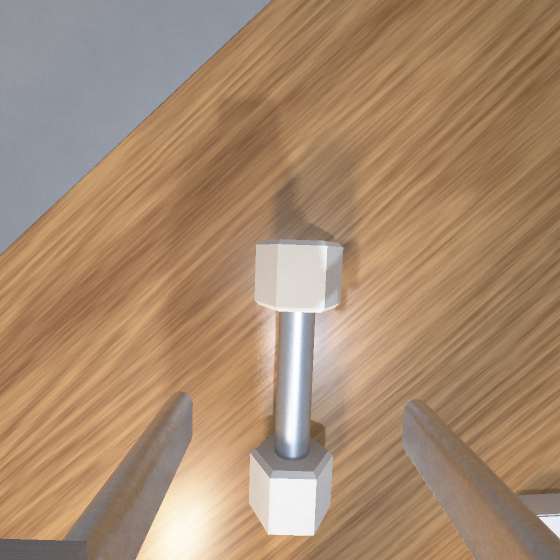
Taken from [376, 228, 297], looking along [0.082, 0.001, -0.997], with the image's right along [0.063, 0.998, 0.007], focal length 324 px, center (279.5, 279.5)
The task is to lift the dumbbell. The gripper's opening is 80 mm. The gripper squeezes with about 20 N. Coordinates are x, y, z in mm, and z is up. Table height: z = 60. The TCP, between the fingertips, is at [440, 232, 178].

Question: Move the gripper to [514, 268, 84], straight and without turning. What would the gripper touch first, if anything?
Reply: The dumbbell

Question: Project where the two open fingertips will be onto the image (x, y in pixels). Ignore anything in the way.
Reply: [290, 448] and [405, 451]

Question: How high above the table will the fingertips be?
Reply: 24 mm
